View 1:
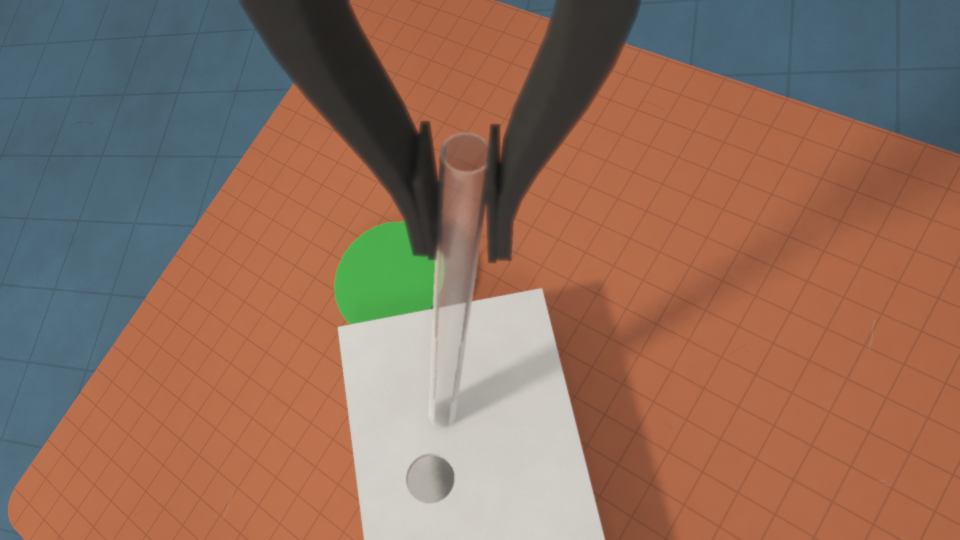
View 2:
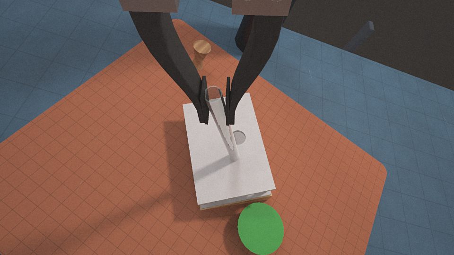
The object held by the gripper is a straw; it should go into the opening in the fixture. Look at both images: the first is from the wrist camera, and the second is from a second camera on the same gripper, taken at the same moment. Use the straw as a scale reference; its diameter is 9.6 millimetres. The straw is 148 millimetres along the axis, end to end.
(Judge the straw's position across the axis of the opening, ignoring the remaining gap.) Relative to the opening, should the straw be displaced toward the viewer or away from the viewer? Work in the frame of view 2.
Away from the viewer
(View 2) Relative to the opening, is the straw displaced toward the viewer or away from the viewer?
Toward the viewer
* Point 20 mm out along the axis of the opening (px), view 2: (238,130)
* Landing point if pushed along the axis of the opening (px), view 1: (442,415)
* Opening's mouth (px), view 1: (430,478)
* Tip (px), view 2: (234,156)
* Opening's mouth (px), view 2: (237,137)
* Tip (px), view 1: (442,414)
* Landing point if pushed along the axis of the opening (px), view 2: (234,156)
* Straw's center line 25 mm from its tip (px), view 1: (444,389)
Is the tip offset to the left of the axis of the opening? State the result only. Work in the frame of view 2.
Yes
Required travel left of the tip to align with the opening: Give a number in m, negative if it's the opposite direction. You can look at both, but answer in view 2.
-0.0019
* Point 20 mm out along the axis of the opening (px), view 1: (425,468)
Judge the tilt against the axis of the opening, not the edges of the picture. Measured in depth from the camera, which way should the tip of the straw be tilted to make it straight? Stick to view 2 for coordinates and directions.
Toward the camera
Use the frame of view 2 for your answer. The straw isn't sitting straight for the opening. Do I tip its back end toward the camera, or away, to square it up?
Away
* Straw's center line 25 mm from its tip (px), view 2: (232,150)
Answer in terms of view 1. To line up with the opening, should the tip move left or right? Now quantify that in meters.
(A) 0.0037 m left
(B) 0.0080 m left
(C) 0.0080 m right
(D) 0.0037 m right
A
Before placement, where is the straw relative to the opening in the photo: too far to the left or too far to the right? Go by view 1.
It's too far to the right.
